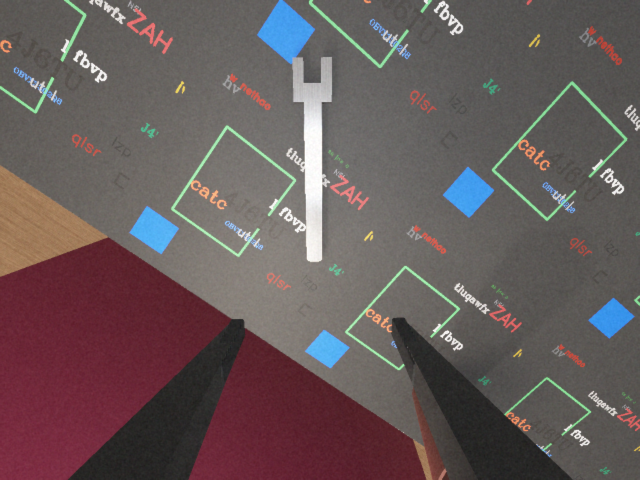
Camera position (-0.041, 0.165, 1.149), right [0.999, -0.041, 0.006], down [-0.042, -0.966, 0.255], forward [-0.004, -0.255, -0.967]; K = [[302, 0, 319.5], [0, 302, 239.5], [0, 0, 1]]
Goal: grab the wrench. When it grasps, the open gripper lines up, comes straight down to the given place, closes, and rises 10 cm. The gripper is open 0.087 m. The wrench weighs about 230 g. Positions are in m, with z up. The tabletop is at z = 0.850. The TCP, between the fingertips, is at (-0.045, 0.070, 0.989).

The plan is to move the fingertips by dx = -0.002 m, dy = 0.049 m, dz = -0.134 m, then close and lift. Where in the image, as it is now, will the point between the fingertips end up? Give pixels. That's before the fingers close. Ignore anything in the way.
(313, 210)

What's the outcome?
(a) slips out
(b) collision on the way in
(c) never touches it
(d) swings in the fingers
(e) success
e

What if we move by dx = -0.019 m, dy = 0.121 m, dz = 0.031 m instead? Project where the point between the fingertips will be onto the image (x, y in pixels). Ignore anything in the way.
(256, 96)

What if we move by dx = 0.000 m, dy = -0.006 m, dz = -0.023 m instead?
(318, 317)
